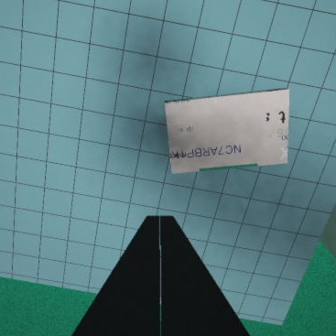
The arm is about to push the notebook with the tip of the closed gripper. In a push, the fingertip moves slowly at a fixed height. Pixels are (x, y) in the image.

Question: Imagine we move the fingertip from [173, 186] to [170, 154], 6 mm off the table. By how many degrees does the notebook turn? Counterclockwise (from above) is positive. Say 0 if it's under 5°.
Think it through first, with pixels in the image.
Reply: In the image, it goes mostly up.
The center of mass is at [226, 132].
The push's line passes left of the center of mass.
Pushing up, left of the center of mass, turns it clockwise.
Answer: -13
